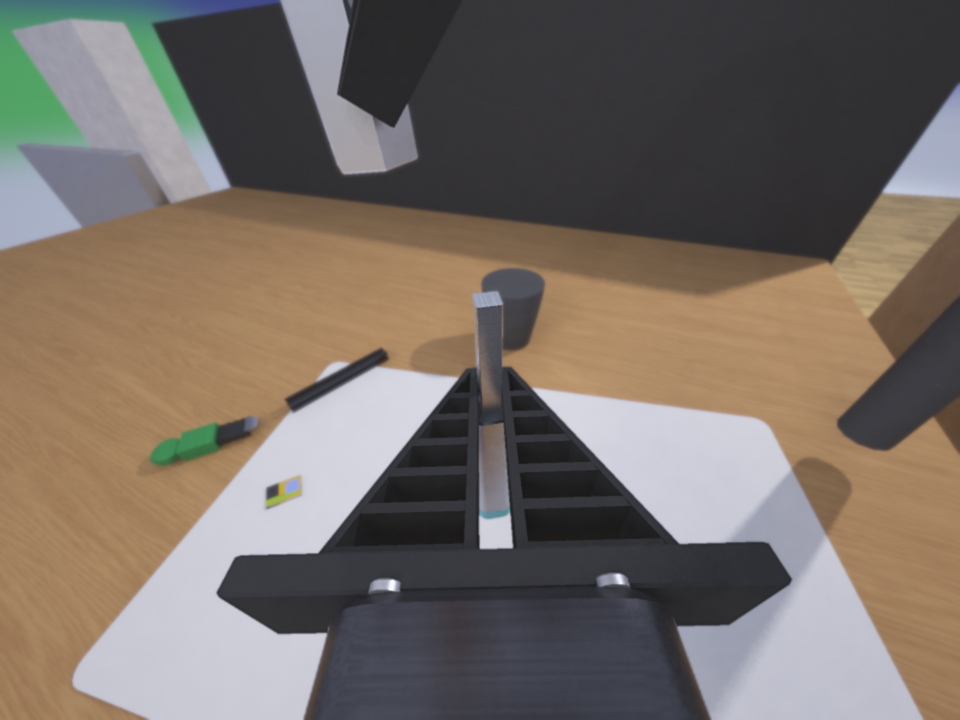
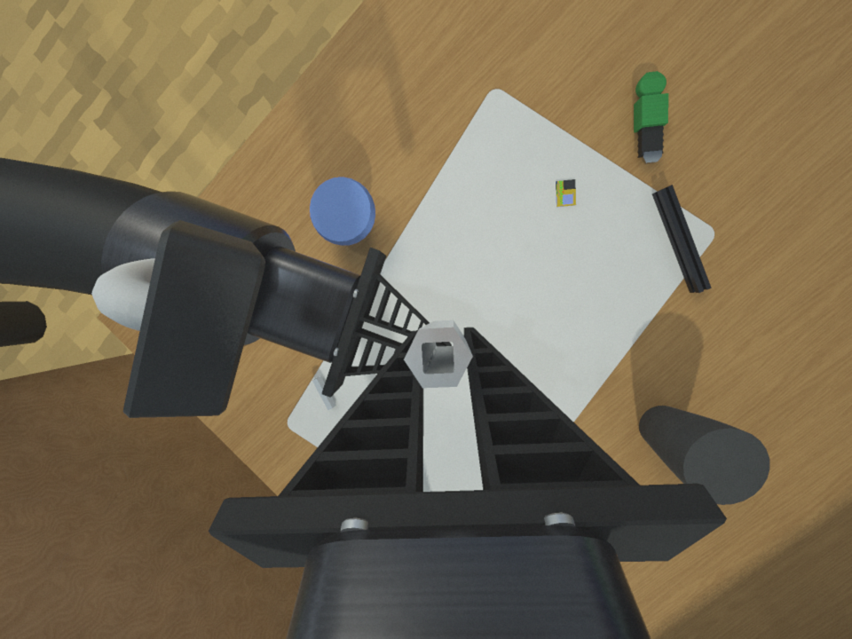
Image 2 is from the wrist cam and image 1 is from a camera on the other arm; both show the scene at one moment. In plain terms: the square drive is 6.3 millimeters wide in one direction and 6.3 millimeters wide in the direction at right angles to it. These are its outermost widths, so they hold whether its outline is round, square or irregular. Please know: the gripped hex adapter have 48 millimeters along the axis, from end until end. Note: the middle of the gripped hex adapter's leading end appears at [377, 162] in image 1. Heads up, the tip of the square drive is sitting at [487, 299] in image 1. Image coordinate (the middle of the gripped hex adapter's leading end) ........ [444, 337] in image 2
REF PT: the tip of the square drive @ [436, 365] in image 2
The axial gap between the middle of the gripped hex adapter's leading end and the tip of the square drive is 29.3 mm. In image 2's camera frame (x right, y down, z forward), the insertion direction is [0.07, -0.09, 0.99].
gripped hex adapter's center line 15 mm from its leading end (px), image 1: [344, 42]
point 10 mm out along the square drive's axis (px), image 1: [486, 258]
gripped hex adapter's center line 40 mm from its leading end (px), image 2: [439, 352]
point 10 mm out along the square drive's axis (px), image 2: [435, 370]
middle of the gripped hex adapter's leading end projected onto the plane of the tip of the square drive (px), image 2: [444, 327]
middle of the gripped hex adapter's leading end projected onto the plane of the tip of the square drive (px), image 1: [408, 307]

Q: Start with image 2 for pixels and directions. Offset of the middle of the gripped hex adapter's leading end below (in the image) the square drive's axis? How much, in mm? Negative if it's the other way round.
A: -18.0

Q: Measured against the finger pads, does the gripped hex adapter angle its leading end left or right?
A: right

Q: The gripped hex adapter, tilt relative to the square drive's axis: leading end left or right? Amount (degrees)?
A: right, 1°

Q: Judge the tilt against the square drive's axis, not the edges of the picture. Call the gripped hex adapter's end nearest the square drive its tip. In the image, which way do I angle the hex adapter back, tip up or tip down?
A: Tip up

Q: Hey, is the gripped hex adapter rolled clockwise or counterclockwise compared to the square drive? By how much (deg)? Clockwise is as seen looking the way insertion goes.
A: counterclockwise, 15°

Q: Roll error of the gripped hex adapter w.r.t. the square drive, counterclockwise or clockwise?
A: counterclockwise
